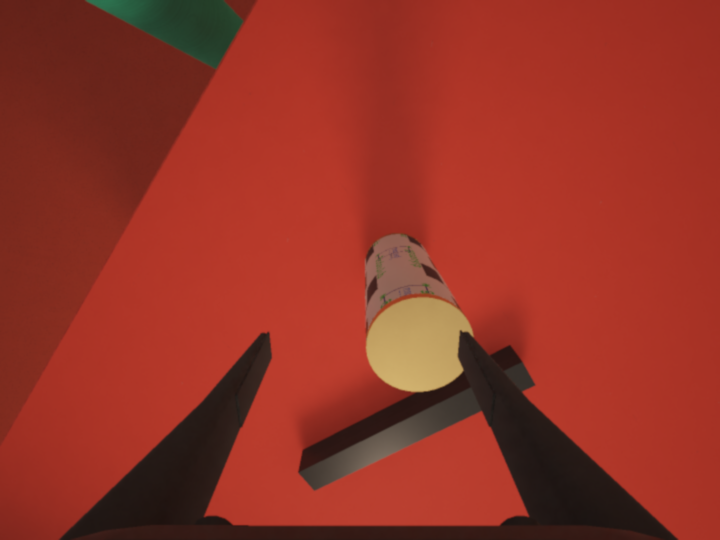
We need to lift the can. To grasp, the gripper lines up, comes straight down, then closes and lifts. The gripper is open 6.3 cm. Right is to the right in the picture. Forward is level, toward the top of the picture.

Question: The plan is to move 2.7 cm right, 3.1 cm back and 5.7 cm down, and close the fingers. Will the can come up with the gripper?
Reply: Yes.

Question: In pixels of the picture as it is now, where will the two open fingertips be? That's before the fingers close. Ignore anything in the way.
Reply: (354, 340) and (477, 340)
